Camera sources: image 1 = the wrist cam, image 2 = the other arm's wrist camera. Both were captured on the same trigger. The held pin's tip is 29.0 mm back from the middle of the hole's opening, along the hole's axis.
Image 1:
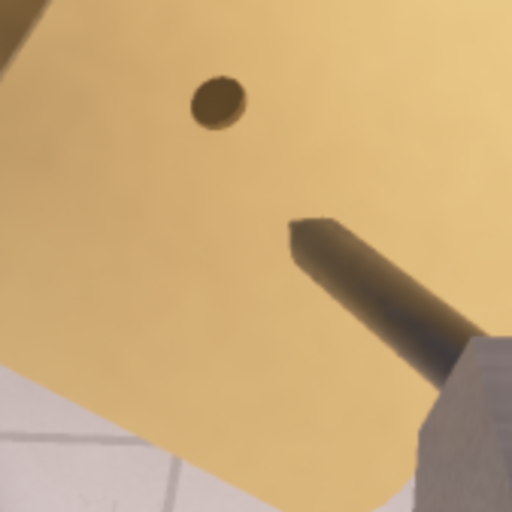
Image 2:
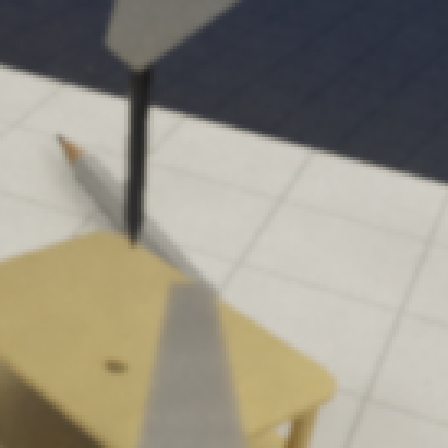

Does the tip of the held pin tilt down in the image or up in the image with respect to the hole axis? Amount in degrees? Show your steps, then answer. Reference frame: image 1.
Tip at [292, 223]
20 mm back along its center line: [393, 306]
If it were straight, that would be at [383, 340]
The difference has a component of 34.5 px up in the image
At about 15.06 px/mm, that's 34.5 / 15.06 = 2.3 mm
Its tail end leans asin(2.3 / 20) = 7° that way, so its tip points down in the image
Final answer: Down, 7°

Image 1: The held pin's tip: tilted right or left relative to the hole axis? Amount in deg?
Left, 1°
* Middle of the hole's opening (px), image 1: [218, 103]
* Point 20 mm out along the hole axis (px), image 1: [281, 180]
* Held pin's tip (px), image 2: [132, 248]
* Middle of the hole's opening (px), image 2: [115, 366]
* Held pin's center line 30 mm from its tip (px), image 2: [139, 99]
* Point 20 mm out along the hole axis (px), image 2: [129, 284]
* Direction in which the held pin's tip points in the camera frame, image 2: [0.01, 0.86, 0.51]
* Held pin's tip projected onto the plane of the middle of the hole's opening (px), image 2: [112, 370]
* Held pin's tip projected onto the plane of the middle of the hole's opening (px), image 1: [199, 103]

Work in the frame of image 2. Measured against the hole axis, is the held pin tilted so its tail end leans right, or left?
Left

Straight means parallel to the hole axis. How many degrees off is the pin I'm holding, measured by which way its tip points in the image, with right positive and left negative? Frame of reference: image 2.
6°

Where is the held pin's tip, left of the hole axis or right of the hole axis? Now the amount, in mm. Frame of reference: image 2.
Left, 0.4 mm

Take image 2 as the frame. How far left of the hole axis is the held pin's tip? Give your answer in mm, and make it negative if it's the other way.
0.4

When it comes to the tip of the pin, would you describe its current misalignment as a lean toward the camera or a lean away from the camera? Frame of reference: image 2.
Toward

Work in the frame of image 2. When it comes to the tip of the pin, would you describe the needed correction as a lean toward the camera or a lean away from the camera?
Away
